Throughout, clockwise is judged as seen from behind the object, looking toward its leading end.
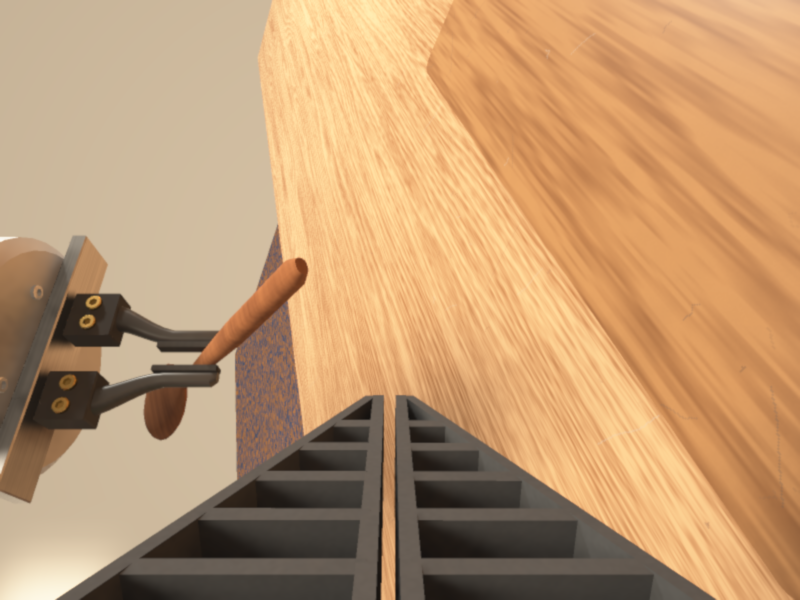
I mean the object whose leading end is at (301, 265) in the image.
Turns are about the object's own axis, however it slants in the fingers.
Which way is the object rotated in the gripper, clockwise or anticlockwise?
Clockwise
